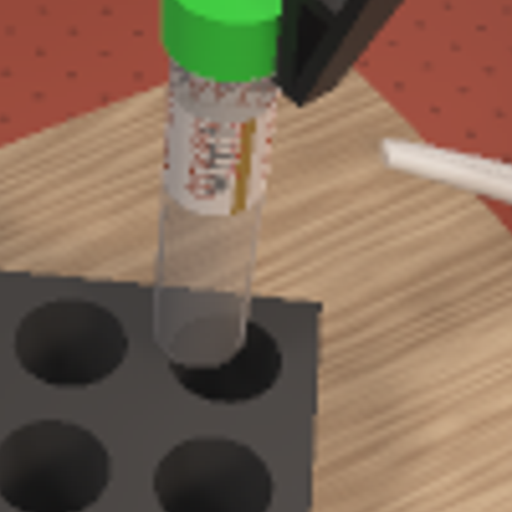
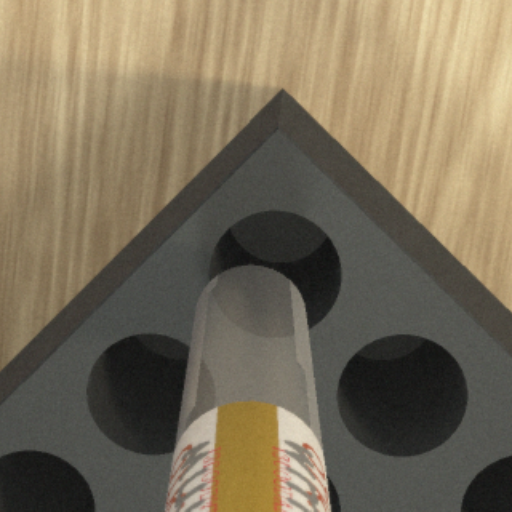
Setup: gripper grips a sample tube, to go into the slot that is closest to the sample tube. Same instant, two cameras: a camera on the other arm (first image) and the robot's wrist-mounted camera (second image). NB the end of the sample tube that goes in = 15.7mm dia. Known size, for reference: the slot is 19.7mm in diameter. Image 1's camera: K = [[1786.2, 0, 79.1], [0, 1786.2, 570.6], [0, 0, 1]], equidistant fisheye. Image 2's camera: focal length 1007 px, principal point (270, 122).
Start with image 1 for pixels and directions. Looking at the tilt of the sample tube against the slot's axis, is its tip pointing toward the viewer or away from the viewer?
Away
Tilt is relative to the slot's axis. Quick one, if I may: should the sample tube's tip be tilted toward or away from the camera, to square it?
Toward
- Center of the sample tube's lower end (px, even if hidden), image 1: (198, 332)
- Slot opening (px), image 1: (225, 357)
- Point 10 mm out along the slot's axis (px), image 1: (229, 321)
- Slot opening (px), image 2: (275, 275)
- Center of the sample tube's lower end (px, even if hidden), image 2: (250, 314)
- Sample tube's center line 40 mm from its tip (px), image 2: (248, 468)
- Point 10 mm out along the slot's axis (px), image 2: (273, 298)
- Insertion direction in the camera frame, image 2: [0.03, -0.17, 0.98]
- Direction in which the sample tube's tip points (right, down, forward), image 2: [-0.01, -0.21, 0.98]
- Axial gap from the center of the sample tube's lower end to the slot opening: 6.4 mm
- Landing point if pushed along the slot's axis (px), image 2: (252, 299)
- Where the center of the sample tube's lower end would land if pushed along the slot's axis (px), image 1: (195, 356)
